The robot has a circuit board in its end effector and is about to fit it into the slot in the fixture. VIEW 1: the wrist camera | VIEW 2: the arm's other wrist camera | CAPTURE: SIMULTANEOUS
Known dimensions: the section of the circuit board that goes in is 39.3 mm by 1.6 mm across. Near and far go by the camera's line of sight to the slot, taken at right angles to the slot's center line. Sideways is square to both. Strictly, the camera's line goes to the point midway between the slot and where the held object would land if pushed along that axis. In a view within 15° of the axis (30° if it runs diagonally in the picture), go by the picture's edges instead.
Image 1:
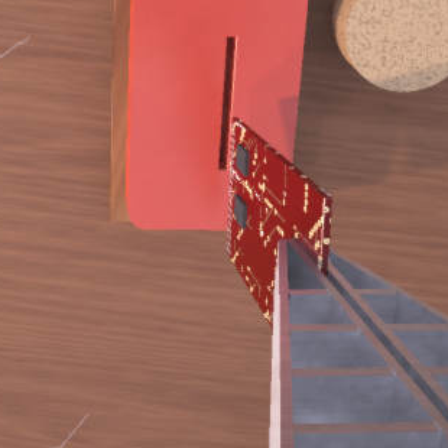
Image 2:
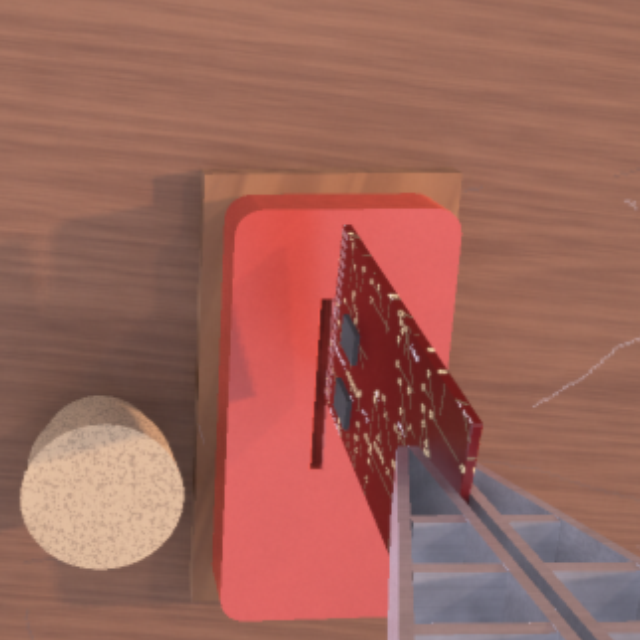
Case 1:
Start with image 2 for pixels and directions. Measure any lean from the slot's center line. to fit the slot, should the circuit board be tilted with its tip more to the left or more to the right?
left

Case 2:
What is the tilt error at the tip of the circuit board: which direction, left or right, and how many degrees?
Right, 2°

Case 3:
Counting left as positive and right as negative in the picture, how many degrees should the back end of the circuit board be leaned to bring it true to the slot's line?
-2°

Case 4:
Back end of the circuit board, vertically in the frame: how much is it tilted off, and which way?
7°, down

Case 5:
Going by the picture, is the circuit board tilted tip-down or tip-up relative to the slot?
tip-up

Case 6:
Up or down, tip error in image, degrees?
Up 7°

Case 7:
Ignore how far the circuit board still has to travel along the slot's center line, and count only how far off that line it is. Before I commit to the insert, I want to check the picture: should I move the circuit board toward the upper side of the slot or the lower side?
Move it toward the lower side in the picture.

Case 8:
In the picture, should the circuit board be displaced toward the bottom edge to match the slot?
Yes

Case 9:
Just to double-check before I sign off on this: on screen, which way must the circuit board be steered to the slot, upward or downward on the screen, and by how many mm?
Downward, 21 mm
